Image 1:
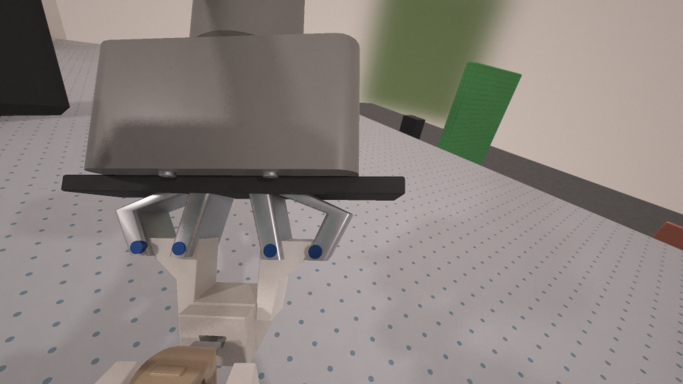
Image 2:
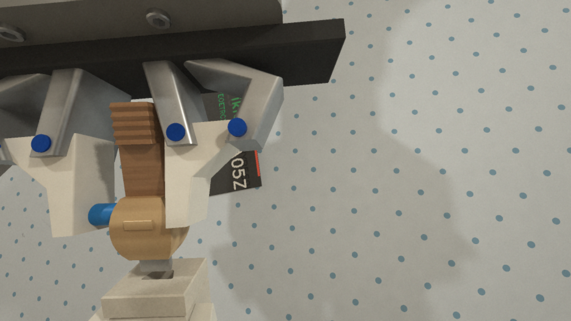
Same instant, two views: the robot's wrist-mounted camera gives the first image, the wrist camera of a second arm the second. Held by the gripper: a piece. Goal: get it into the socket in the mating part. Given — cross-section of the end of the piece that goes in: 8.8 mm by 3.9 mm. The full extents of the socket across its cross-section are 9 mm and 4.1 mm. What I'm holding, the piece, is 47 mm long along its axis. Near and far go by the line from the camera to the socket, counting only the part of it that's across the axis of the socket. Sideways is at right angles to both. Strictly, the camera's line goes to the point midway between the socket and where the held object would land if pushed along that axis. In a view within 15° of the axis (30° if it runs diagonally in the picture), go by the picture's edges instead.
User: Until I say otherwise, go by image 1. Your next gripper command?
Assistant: It's lined up and straight, so push it straight in.
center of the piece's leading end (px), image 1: x=208, y=347
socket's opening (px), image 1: x=212, y=341
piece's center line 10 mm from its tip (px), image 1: x=186, y=373
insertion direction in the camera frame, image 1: [0.07, -0.12, 0.99]
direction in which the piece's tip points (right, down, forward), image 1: [0.07, -0.12, 0.99]
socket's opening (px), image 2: x=160, y=274
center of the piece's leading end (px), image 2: x=159, y=267
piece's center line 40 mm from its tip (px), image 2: x=141, y=129
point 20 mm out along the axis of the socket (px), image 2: x=152, y=210
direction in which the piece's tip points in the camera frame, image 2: [0.03, 0.99, 0.15]
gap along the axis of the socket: 2.4 mm
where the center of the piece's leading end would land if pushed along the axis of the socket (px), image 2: x=160, y=274
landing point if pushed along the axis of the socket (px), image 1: x=212, y=341
